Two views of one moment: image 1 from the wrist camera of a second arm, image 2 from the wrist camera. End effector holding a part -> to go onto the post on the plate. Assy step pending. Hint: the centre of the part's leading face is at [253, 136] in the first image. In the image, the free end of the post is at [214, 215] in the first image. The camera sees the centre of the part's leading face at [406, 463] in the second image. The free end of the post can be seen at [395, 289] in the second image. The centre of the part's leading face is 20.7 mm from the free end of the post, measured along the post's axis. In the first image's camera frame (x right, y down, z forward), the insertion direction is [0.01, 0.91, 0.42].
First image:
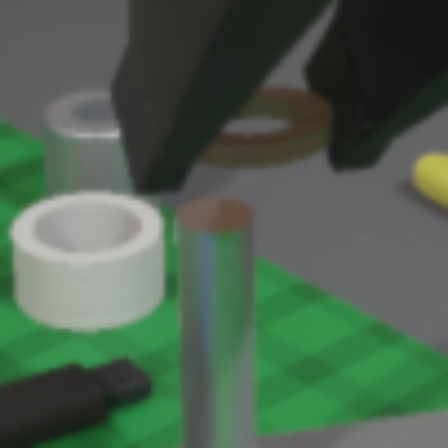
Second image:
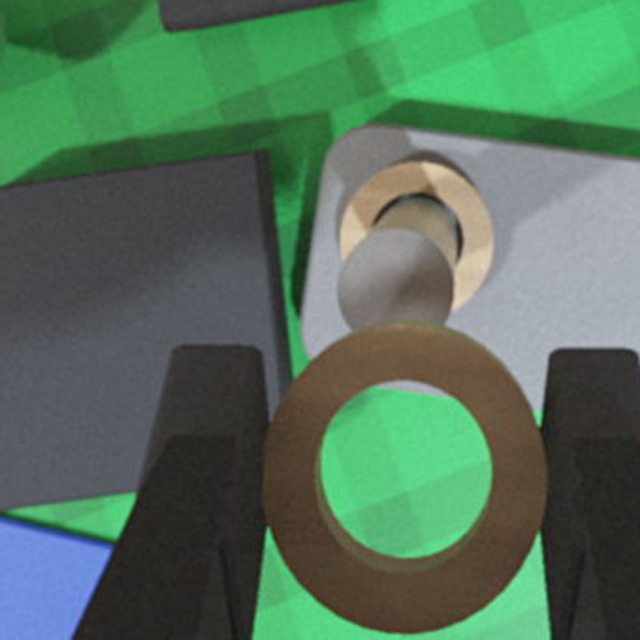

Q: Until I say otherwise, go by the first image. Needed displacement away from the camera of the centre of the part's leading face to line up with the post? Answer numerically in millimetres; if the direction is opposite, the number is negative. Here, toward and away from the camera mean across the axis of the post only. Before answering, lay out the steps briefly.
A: Leading end at [253, 136], post at [214, 215]
Gap along the axis ≈ 20.7 mm
Pushed straight on, it lands at [254, 245]
Its miss has a component of 30.9 px towards the camera
Scale that way ≈ 2.66 px/mm
Offset = 30.9 / 2.66 = 11.6 mm
=> +11.6
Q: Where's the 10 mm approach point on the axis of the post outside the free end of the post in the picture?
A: [214, 165]
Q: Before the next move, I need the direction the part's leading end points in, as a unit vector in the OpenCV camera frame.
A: [0.05, 0.92, 0.40]
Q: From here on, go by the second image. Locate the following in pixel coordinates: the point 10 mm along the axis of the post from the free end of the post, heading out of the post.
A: [390, 303]
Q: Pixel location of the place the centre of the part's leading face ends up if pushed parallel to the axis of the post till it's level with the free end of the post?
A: [415, 407]
